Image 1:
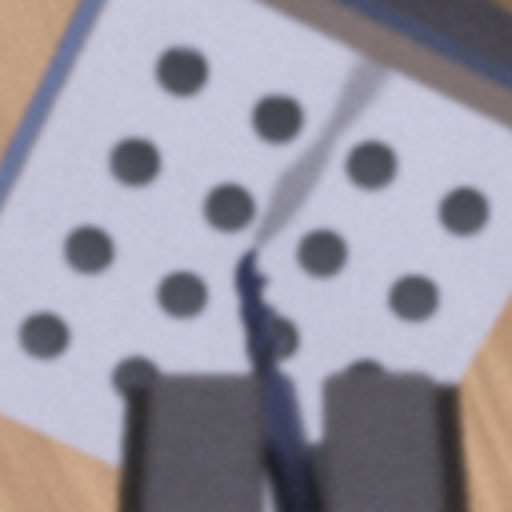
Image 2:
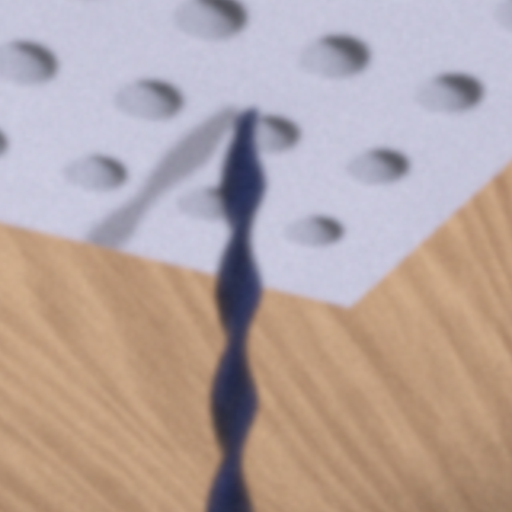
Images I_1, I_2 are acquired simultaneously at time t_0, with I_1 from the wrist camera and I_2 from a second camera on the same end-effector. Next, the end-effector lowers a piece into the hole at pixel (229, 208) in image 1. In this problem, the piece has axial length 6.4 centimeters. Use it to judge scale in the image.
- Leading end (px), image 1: (248, 263)
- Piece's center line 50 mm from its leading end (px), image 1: (289, 464)
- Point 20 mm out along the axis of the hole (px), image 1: (223, 281)
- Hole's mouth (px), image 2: (267, 137)
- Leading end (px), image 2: (246, 119)
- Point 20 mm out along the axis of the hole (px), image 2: (280, 352)
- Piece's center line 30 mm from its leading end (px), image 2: (231, 478)
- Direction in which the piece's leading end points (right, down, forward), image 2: [0.04, -0.93, 0.37]
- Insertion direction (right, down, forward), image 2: [-0.04, -0.90, 0.43]
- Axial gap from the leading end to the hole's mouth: 2.1 mm
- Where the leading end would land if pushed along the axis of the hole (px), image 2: (244, 97)
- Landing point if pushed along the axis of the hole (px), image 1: (248, 256)
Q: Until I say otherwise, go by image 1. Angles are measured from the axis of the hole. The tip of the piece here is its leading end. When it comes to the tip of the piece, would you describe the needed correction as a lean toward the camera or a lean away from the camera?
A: Toward
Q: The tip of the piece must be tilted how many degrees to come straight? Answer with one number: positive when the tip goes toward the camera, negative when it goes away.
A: +4°
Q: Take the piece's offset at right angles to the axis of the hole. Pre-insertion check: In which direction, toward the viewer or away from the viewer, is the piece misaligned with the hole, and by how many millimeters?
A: Away from the viewer, 5.0 mm
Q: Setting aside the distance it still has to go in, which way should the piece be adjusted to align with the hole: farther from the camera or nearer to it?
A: Nearer
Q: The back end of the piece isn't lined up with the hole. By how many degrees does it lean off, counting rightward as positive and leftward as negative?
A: +4°
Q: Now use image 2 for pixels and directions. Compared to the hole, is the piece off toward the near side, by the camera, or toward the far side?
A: Toward the near side, 5.2 mm.
